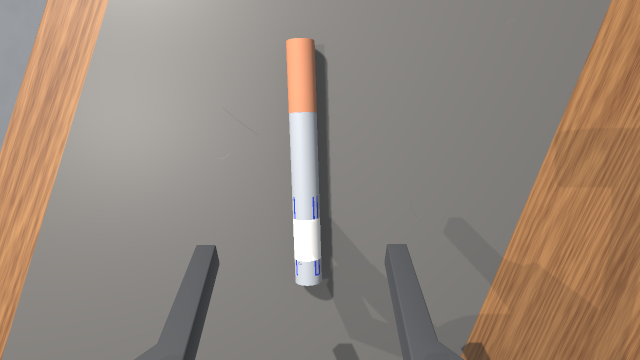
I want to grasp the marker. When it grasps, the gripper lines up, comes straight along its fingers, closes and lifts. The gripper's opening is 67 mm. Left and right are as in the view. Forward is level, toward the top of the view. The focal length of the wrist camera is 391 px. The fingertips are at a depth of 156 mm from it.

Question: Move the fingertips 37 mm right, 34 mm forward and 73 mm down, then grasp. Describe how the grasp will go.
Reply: A finger hits the marker on the way in.

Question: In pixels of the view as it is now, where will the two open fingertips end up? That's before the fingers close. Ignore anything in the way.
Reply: [312, 160] and [428, 160]
